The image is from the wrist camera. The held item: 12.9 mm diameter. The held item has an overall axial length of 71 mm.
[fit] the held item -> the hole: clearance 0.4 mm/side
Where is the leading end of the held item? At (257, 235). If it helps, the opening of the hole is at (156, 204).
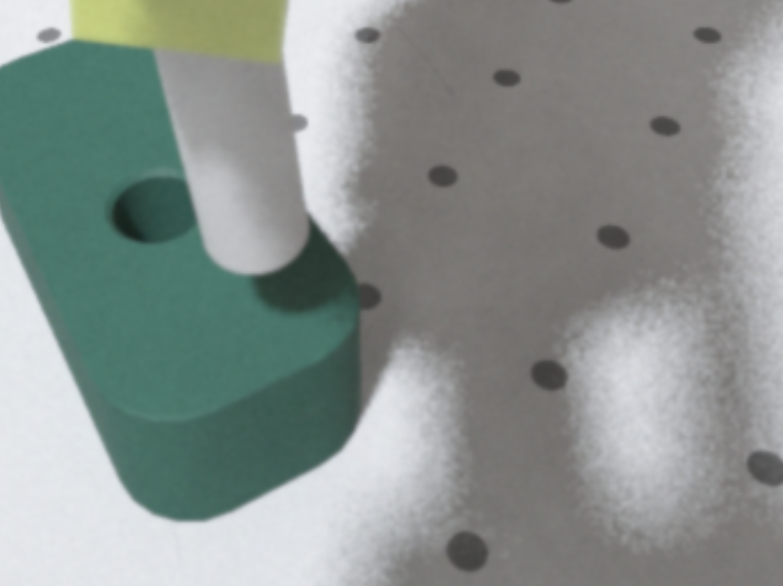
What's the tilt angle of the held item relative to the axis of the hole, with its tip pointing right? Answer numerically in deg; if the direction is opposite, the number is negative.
4
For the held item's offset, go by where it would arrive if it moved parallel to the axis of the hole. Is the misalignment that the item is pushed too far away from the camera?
No
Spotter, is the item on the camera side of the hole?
Yes
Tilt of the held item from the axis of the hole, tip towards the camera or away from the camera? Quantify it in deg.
away, 5°
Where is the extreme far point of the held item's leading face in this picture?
(250, 203)
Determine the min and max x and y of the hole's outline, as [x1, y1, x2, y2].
[110, 172, 201, 238]
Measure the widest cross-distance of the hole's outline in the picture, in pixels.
92 px
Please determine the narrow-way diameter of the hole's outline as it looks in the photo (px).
65 px
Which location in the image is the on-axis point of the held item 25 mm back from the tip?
(228, 96)
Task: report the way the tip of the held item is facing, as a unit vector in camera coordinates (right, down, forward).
[0.12, 0.71, 0.69]
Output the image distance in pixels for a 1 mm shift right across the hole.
6.7
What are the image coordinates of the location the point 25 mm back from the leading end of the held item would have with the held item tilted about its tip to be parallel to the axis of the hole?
(241, 79)
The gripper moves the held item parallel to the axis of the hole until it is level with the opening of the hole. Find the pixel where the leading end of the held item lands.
(266, 328)
